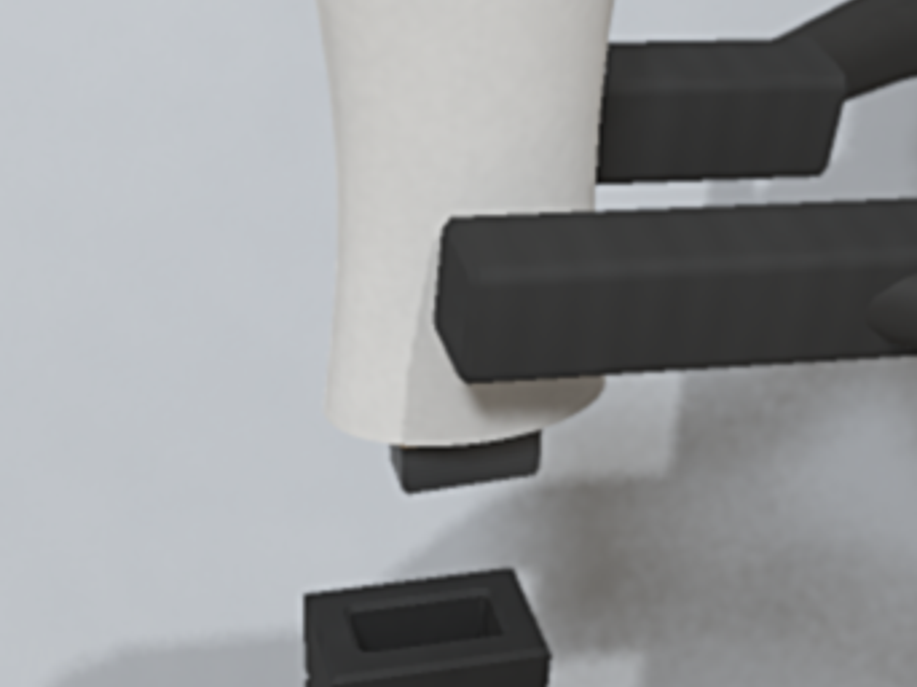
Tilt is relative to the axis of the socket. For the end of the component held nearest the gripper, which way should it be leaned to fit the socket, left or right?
right

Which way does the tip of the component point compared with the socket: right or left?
Right

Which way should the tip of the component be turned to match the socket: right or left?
Left

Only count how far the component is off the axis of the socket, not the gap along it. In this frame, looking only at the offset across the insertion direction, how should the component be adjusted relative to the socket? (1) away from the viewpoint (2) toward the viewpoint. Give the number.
2

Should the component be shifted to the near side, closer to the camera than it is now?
Yes

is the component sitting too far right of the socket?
yes

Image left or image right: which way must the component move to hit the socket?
Image left

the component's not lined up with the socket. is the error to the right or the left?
to the right
